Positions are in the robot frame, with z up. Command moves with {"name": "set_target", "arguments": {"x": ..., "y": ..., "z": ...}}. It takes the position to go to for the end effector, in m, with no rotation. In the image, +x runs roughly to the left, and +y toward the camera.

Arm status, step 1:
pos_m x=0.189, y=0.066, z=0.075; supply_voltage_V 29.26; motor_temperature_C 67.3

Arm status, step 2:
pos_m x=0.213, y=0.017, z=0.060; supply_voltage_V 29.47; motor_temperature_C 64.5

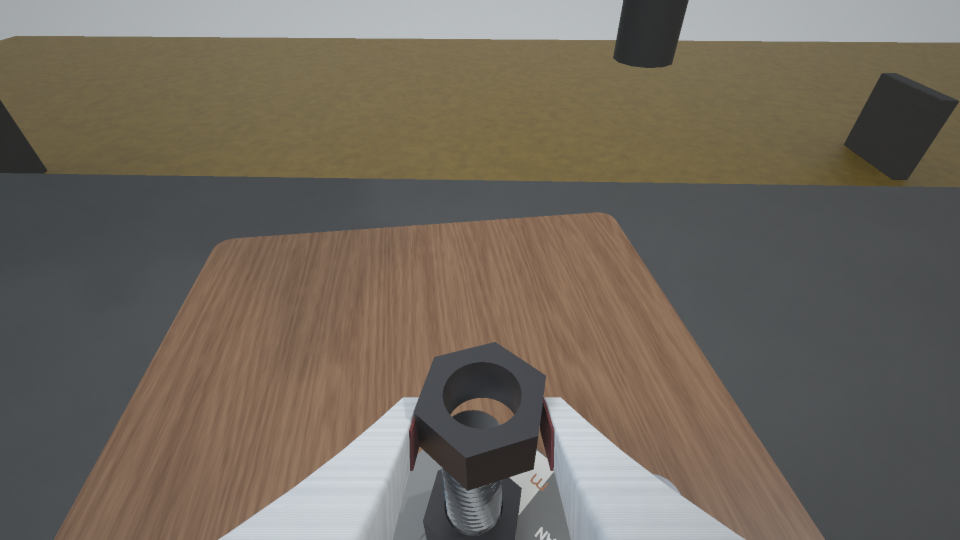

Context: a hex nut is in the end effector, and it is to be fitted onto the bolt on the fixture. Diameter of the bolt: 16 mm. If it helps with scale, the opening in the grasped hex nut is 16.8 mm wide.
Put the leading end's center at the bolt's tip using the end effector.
{"name": "set_target", "arguments": {"x": 0.215, "y": 0.017, "z": 0.057}}

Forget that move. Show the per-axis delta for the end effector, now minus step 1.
x=0.024, y=-0.049, z=-0.015
